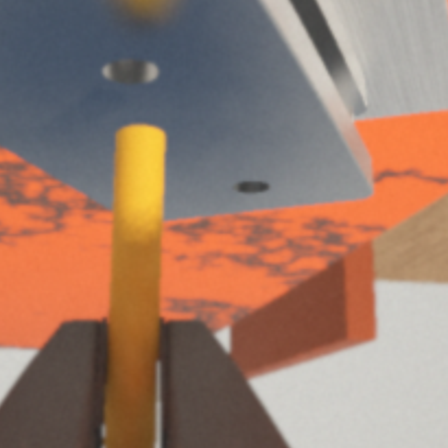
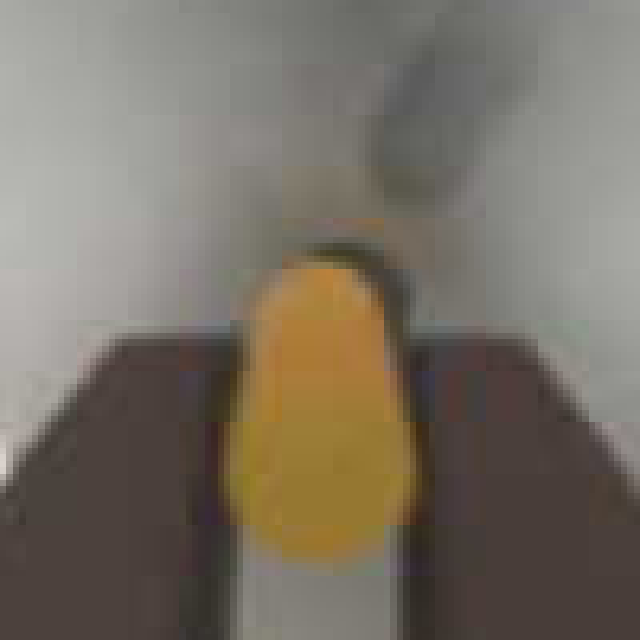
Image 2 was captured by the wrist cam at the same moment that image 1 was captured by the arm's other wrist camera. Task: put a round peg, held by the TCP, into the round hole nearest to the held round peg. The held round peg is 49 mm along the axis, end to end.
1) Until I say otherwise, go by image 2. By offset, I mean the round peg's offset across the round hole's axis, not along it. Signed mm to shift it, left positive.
-1 mm
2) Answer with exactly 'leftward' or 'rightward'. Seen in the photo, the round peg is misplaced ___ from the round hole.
leftward
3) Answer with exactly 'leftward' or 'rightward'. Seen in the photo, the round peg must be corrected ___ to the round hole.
rightward
